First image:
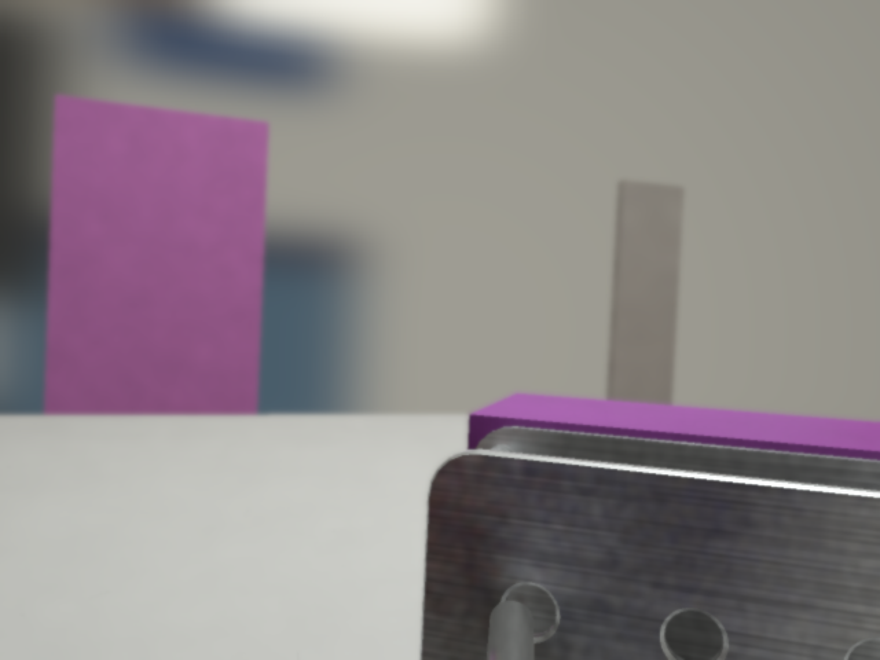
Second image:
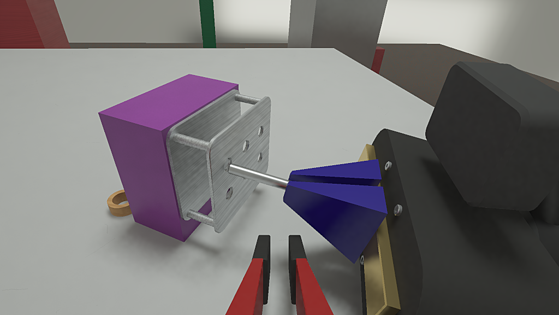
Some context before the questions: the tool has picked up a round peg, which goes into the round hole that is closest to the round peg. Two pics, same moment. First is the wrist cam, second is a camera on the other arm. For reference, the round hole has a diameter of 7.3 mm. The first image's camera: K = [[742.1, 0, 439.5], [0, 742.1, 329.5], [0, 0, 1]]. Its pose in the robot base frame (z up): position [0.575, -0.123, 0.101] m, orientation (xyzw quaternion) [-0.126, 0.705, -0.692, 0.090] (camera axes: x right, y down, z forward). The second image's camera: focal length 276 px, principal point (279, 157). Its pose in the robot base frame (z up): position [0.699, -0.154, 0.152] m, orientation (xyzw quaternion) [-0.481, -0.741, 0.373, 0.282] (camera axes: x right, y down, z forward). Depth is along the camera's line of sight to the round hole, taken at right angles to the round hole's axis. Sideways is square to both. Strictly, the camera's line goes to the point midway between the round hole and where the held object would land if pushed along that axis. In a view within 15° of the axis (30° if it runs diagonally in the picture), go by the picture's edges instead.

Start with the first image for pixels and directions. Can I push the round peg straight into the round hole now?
No. Swing the round peg's tail end 14 deg left and 4 deg towards the camera, pivoting on its leading end. Shift the round peg 1.7 mm right and 1.1 mm towards the camera. Then push it straight in.
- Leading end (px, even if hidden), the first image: (511, 618)
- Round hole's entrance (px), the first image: (529, 612)
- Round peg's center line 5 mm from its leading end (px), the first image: (511, 639)
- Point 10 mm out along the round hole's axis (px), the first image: (514, 642)
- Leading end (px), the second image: (229, 167)
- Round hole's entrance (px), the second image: (228, 164)
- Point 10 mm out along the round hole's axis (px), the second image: (243, 169)
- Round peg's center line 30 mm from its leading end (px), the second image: (281, 183)
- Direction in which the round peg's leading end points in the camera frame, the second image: [-0.96, -0.28, 0.03]
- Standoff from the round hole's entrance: 1.9 mm
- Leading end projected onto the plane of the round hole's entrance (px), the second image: (226, 167)
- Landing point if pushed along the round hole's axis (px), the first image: (514, 612)
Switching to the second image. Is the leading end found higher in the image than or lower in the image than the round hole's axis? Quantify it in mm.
Lower, 1.6 mm
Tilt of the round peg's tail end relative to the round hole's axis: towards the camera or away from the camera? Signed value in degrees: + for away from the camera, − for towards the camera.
15
